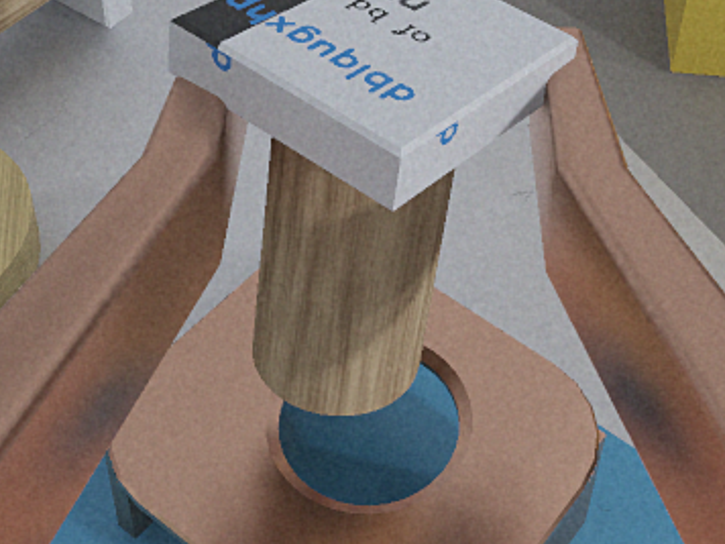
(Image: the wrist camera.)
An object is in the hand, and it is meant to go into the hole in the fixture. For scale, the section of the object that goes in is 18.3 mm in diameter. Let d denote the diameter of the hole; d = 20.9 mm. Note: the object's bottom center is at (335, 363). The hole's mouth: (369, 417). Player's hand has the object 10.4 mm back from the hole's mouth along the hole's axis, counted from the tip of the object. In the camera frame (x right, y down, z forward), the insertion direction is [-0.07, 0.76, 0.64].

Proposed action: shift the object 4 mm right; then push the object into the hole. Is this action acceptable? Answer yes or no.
No. Tilt the object's upper end 5 deg left and 9 deg towards the camera, pivoting on its bottom. Then make that move, and guide it straight in.
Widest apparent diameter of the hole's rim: 181 px
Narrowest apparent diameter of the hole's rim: 158 px
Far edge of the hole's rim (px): (370, 342)
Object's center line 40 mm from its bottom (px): (376, 61)
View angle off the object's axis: 44 deg
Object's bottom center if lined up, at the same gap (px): (371, 364)
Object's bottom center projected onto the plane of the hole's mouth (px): (334, 417)
